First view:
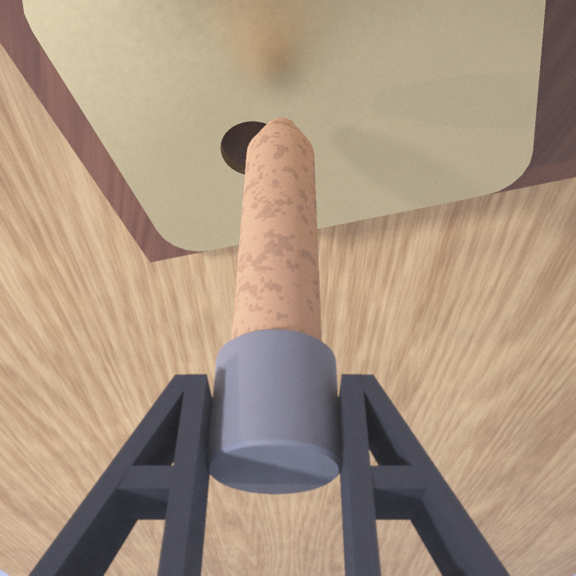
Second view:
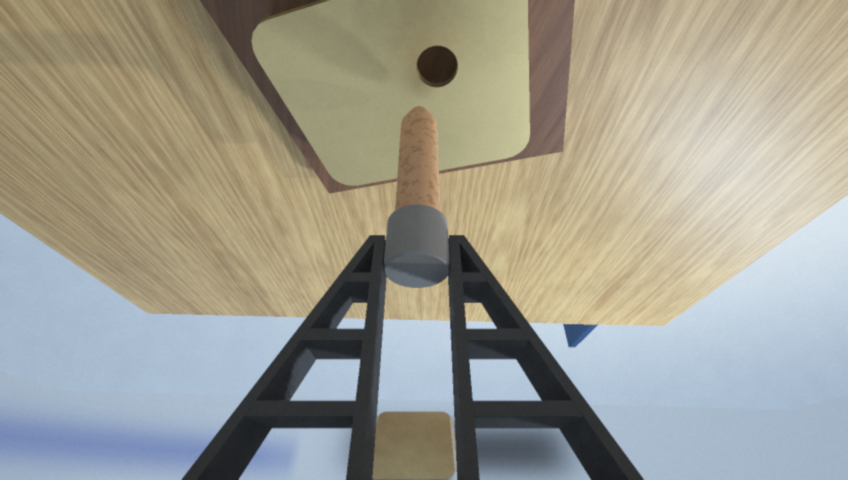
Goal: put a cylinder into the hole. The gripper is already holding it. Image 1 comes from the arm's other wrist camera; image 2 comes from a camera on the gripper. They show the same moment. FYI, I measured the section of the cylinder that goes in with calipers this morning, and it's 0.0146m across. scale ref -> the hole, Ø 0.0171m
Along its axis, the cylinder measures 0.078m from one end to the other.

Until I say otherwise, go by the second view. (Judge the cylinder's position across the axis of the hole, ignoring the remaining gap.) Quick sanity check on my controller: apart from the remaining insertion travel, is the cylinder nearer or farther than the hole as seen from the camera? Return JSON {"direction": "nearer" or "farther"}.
{"direction": "farther"}
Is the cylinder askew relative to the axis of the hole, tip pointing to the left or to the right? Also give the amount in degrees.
left, 1.3 degrees
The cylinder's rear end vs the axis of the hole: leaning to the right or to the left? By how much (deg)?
right, 1.3 degrees
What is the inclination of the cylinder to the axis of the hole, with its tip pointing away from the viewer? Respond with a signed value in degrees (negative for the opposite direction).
0.3
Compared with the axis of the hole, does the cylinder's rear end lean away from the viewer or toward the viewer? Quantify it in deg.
toward, 0.3 degrees
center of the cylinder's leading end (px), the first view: x=281, y=131
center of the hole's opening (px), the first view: x=253, y=149
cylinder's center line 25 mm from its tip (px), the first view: x=279, y=207
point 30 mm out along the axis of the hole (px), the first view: x=251, y=232
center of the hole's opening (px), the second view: x=437, y=67
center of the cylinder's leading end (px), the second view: x=419, y=114
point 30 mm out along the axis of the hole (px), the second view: x=437, y=108
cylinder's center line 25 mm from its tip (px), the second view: x=418, y=151
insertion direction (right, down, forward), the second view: [0.02, -0.80, 0.60]
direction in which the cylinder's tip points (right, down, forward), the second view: [0.00, -0.79, 0.61]
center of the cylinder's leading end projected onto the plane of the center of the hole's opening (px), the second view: x=419, y=98
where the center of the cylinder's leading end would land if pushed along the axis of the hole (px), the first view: x=280, y=102
